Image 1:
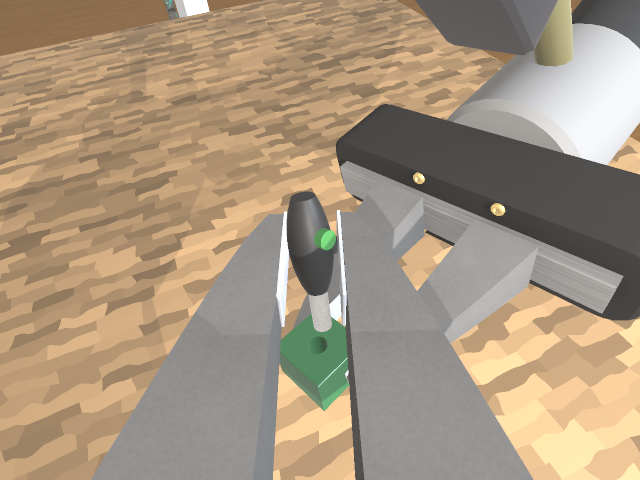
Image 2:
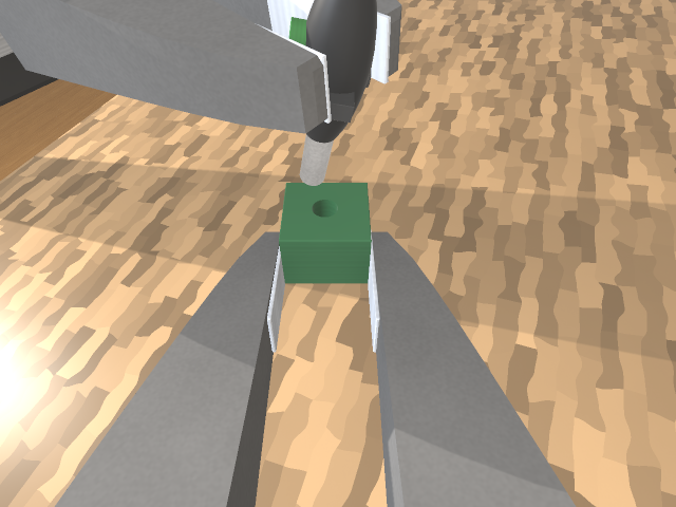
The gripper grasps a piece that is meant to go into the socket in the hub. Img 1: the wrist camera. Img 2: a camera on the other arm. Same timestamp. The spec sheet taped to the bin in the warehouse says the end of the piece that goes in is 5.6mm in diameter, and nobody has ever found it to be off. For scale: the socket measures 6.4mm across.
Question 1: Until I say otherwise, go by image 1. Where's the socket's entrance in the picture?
(317, 345)
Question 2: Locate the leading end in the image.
(323, 325)
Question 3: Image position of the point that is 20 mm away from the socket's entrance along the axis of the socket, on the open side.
(308, 306)
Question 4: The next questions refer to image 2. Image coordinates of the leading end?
(312, 176)
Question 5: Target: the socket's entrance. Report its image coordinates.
(324, 208)
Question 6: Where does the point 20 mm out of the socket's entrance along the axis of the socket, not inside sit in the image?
(322, 136)
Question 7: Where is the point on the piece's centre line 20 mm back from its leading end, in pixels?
(326, 103)
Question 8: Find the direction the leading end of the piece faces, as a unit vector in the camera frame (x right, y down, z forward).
[-0.18, 0.51, 0.84]
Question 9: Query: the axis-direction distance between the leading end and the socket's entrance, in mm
11.0 mm
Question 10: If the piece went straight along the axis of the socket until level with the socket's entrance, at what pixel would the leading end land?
(314, 213)
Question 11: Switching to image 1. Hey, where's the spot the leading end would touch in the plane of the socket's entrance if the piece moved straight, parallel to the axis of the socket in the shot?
(327, 346)
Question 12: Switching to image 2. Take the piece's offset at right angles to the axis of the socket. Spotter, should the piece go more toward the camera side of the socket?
No
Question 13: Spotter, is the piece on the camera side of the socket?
Yes
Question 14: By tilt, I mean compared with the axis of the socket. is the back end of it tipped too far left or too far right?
right
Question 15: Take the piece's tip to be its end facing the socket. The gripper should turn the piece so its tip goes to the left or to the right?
So the tip goes to the right.
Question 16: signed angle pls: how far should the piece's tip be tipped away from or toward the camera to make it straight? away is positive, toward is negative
-11°
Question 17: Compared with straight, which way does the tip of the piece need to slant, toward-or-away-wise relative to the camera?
Toward the camera
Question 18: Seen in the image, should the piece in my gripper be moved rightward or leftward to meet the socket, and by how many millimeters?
Rightward, 2.7 mm
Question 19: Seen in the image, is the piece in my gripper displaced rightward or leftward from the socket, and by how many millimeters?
Leftward, 2.7 mm
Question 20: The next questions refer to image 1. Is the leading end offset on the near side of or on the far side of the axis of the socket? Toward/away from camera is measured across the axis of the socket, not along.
Near side
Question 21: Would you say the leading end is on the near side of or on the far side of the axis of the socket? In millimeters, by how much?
Near side, 1.2 mm
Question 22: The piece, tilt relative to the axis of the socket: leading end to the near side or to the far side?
Near side
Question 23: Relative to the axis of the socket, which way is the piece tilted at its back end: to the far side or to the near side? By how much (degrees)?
Far side, 15°
